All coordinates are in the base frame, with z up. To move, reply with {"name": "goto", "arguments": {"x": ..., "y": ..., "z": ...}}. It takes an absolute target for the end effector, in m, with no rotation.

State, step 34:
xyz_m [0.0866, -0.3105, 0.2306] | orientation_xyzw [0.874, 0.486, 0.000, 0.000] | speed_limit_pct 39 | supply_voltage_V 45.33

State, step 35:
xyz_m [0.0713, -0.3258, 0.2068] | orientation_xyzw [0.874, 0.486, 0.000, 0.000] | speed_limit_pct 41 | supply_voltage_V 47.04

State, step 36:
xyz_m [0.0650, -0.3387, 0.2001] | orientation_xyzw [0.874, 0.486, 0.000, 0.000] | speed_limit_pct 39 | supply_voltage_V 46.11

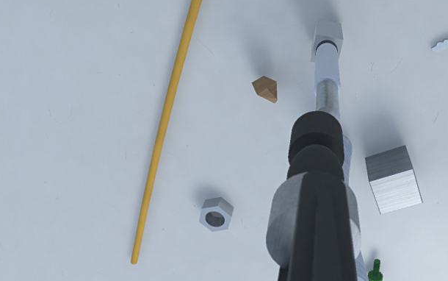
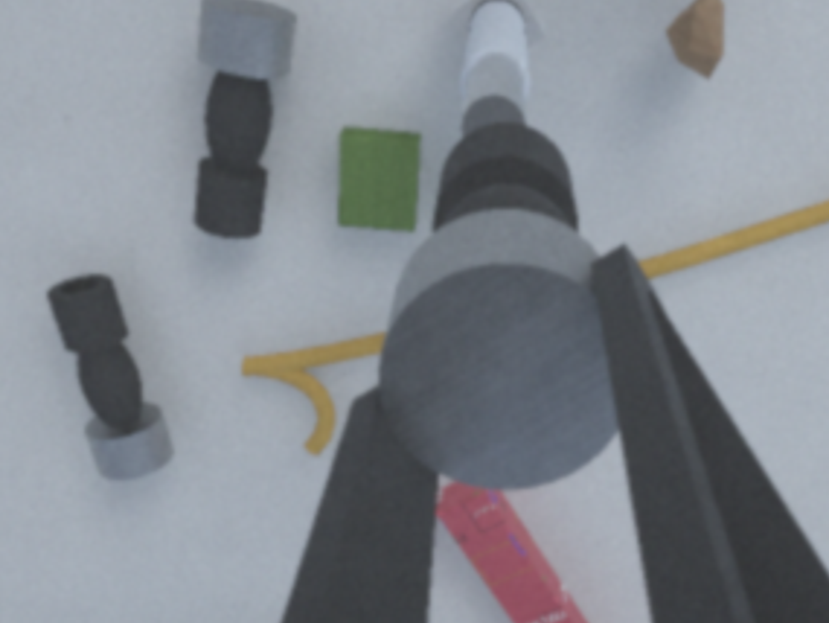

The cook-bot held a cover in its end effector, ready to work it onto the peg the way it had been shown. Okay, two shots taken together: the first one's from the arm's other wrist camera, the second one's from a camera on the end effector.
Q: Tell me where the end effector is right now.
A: [0.0650, -0.3387, 0.2001]

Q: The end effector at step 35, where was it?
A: [0.0713, -0.3258, 0.2068]

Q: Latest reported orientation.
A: [0.874, 0.486, 0.000, 0.000]
